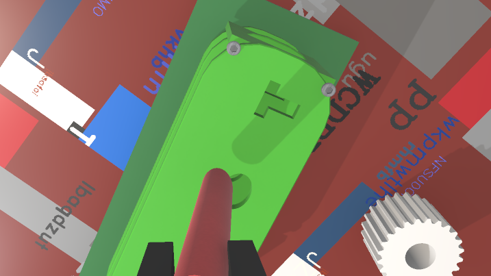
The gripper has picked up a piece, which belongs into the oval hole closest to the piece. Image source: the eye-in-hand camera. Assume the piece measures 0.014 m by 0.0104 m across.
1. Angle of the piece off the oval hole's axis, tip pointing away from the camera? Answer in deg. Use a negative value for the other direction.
12
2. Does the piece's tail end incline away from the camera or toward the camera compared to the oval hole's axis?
Toward
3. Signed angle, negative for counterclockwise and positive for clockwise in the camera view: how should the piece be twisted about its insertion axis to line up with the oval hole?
25°
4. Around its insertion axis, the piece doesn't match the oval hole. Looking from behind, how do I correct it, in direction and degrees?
Clockwise by 25°
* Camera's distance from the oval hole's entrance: 17.5 cm
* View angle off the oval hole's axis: 27°
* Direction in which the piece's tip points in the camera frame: [0.09, -0.07, 0.99]
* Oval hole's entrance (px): (235, 191)
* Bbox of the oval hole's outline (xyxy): [219, 173, 252, 209]
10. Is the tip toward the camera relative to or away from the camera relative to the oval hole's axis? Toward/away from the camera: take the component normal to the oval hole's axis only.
Toward
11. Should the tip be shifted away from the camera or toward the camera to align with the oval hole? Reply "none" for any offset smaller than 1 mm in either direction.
Away
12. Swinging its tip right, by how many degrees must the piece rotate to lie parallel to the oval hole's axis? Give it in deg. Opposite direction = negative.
-3
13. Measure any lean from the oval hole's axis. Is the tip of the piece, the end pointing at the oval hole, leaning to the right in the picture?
Yes
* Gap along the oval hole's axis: 9.1 mm
